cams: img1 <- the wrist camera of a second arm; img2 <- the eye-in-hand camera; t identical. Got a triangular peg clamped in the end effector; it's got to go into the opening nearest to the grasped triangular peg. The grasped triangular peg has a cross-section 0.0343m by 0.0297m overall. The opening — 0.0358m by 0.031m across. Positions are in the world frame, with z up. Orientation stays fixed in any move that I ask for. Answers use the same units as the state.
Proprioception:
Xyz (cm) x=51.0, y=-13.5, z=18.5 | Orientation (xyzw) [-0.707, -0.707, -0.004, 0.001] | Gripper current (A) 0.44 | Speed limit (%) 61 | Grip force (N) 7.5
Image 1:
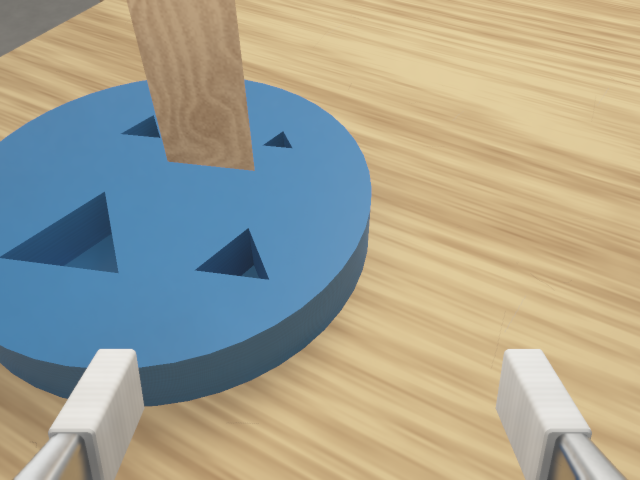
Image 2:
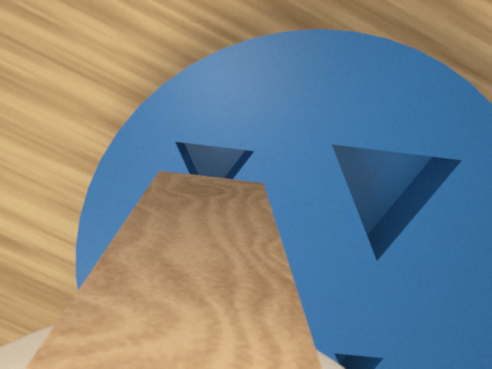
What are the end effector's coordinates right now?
x=51.0, y=-13.5, z=18.5
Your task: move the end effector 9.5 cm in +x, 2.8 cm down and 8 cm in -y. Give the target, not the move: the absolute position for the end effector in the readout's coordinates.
x=60.5, y=-21.5, z=15.7
